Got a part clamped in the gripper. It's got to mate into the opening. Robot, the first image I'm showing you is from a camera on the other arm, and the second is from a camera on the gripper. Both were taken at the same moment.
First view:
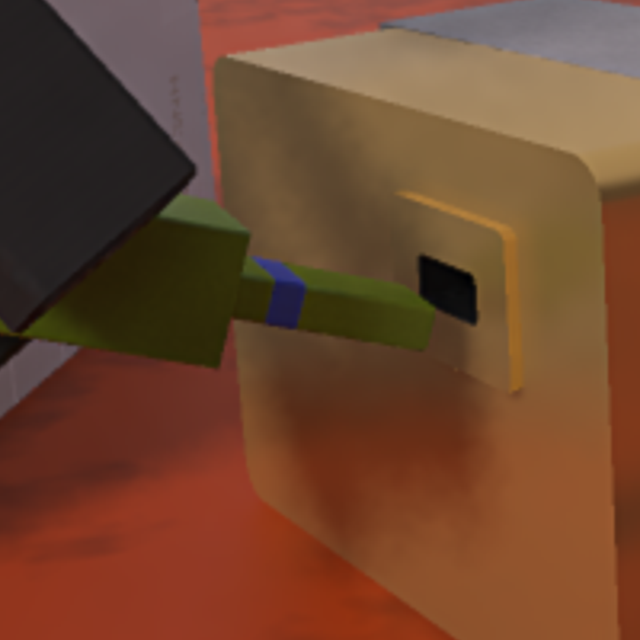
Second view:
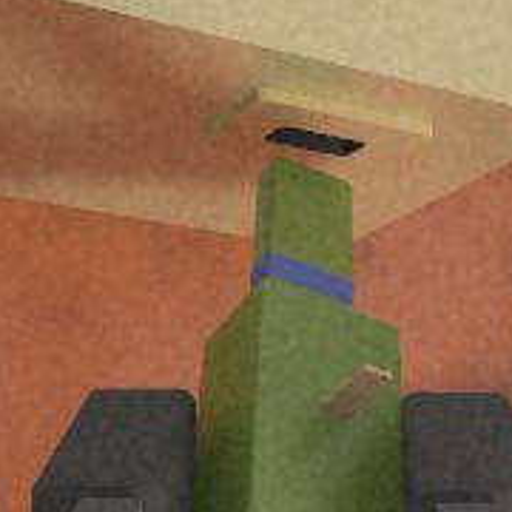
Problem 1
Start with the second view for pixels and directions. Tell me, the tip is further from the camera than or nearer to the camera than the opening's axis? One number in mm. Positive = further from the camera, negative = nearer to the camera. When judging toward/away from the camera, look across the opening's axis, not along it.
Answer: 1.7
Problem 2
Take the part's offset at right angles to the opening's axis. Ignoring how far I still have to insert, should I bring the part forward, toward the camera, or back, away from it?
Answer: I should bring it forward.
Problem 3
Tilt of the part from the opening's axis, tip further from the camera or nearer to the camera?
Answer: Further
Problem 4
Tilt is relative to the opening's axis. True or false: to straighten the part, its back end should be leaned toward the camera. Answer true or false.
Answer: false
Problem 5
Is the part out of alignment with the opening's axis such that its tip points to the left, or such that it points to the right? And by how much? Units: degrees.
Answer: 0.8° right
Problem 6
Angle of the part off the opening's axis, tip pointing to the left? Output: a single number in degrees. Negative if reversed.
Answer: -0.8
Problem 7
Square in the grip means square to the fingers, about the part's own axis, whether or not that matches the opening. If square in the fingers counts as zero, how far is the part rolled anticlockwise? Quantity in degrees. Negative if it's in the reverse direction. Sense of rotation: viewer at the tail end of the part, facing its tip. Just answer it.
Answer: -30.5
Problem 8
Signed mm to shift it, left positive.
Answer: -0.9 mm
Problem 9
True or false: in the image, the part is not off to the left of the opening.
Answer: False
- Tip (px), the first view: [414, 317]
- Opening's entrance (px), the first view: [447, 289]
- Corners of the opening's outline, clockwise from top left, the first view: [418, 253], [474, 276], [477, 325], [421, 300]
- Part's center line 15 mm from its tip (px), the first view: [256, 289]
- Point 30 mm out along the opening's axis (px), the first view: [138, 359]
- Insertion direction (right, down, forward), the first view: [0.89, -0.18, 0.41]
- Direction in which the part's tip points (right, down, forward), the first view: [0.94, 0.18, 0.30]
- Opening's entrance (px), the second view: [314, 141]
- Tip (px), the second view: [305, 180]
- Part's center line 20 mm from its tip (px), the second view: [300, 348]
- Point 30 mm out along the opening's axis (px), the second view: [312, 450]
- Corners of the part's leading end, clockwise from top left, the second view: [276, 153], [352, 184], [333, 205], [258, 176]
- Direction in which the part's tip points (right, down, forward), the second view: [0.04, -0.66, 0.75]
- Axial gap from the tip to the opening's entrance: 3.5 mm
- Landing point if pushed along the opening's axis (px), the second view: [305, 147]
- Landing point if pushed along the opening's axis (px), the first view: [448, 310]
